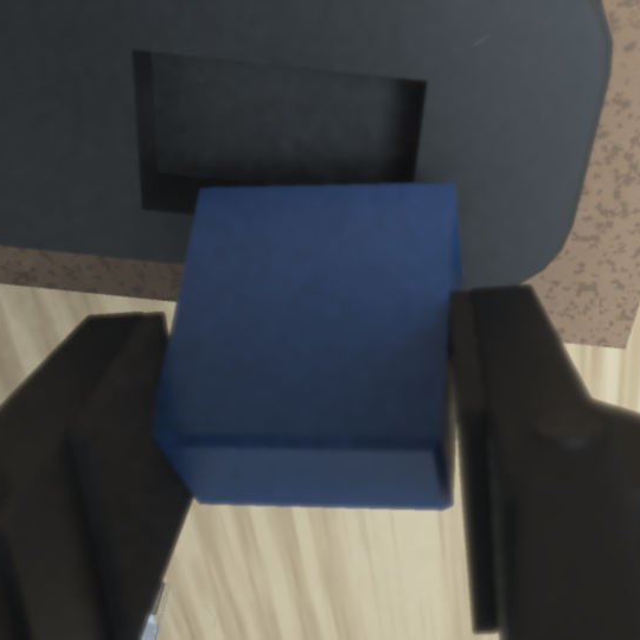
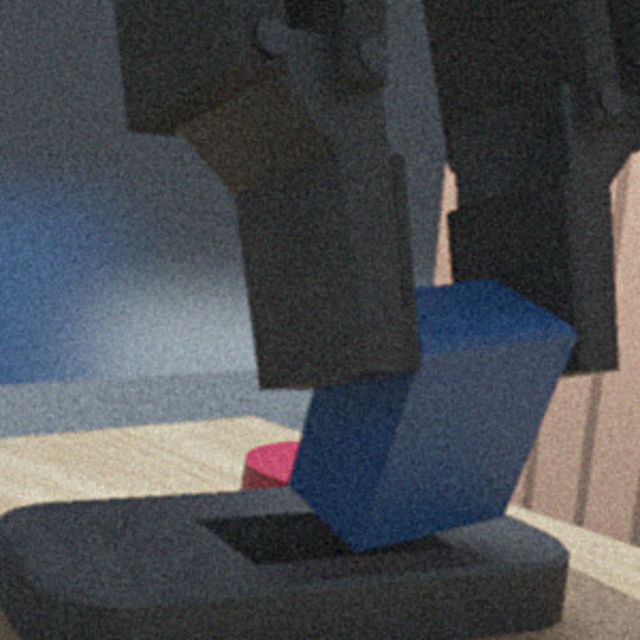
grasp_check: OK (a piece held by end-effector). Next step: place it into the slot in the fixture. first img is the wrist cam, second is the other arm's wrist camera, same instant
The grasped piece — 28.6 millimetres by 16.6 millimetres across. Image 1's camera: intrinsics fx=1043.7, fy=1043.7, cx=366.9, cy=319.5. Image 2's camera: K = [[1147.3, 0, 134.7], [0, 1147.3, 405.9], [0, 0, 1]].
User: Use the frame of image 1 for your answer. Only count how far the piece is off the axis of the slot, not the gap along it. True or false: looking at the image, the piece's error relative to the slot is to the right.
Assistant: True
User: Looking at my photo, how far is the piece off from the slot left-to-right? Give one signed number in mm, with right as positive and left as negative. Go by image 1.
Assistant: +9 mm
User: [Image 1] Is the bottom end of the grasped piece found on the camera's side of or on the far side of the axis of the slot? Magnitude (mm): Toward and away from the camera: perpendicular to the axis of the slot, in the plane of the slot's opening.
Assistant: 5 mm to the far side
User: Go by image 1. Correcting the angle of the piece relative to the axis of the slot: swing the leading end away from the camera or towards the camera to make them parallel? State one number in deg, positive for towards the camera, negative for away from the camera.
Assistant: -19
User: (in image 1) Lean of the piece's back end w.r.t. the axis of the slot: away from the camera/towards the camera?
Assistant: away
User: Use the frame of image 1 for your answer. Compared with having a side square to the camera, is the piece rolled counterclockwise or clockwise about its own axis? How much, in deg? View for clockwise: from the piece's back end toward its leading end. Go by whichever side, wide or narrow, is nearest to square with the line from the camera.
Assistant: 13 degrees counterclockwise
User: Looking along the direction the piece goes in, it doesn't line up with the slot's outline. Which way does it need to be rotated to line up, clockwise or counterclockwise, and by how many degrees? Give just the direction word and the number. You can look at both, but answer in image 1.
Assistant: clockwise 11
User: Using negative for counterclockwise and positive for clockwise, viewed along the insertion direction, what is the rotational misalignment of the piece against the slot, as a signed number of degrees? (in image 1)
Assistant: -11°
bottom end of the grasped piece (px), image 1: (337, 224)
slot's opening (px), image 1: (277, 148)
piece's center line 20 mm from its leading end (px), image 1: (319, 372)
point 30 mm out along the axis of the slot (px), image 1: (236, 303)
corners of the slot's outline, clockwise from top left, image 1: (132, 49), (427, 80), (407, 237), (141, 209)
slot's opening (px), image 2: (323, 533)
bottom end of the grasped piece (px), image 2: (394, 506)
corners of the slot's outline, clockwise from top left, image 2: (194, 519), (380, 506), (458, 548), (255, 565)
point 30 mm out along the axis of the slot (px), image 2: (339, 336)
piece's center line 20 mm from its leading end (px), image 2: (434, 389)
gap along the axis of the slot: 6 mm
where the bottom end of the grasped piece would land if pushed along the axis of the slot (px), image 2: (390, 542)
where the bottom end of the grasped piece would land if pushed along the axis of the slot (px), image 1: (341, 198)
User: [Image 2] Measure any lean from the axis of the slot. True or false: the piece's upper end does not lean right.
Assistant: false
